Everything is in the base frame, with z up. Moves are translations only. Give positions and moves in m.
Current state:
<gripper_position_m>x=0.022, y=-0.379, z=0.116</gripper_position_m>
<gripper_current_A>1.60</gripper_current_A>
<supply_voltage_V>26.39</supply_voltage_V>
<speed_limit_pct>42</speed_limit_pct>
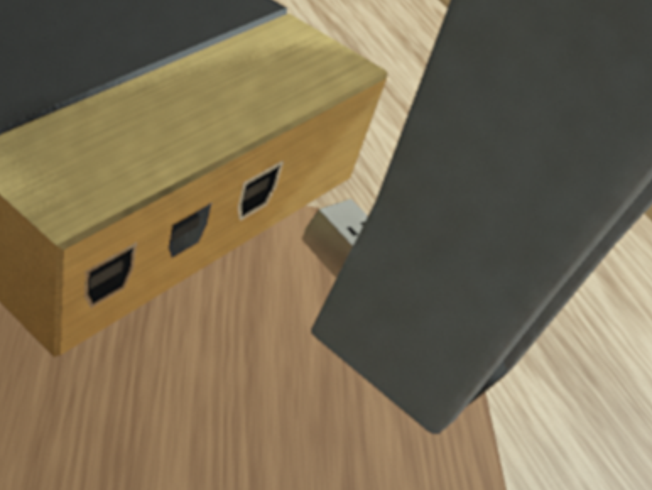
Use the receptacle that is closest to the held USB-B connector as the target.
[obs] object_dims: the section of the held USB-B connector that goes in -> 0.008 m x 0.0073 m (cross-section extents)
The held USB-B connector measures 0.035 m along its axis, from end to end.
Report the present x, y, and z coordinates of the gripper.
x=0.022, y=-0.379, z=0.116
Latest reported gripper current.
1.60 A
